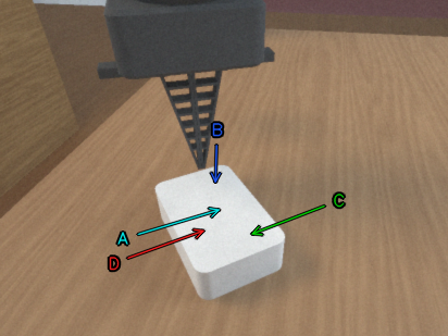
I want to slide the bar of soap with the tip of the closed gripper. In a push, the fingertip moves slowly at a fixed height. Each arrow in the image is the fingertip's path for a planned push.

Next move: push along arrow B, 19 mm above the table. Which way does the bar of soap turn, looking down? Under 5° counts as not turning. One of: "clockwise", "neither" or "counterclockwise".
neither
